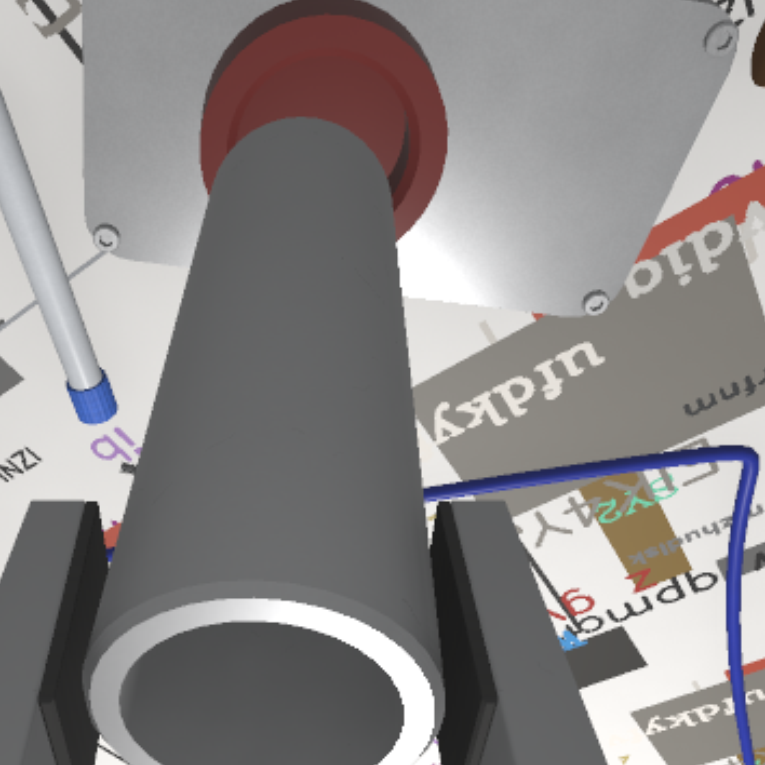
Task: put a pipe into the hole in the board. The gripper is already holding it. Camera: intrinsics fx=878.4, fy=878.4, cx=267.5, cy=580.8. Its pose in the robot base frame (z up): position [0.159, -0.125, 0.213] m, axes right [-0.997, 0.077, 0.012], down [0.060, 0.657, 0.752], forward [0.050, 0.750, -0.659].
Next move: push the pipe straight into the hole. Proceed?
Not yet. Tilt the pipe's tail end 3° to the right and 5° further from the camera, pivoting on its tip. Shift the pipe 6.0 mm to the right and 3.4 mm nearer to the camera. Then slide it straight in.

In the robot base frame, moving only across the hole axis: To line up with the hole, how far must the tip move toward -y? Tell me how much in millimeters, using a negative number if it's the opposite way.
3.7

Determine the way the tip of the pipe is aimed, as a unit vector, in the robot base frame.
[-0.06, 0.08, -0.99]

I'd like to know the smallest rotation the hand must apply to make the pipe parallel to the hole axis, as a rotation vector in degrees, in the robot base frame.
[-4, -4, 0]

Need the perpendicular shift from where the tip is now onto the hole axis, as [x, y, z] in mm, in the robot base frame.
[-5.8, -3.7, 0.0]

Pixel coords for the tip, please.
[300, 215]

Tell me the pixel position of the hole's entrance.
[323, 155]

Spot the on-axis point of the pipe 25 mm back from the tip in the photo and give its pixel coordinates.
[296, 270]

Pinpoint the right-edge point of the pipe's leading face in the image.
[392, 205]

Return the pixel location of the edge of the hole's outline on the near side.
[314, 60]

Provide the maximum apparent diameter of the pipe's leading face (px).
184

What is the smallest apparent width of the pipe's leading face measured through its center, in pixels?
182

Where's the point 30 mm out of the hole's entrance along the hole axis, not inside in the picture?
[331, 223]

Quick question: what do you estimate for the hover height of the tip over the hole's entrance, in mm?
18.5

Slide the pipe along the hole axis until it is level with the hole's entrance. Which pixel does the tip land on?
[297, 175]

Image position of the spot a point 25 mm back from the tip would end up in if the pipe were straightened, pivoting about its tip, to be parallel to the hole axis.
[305, 279]
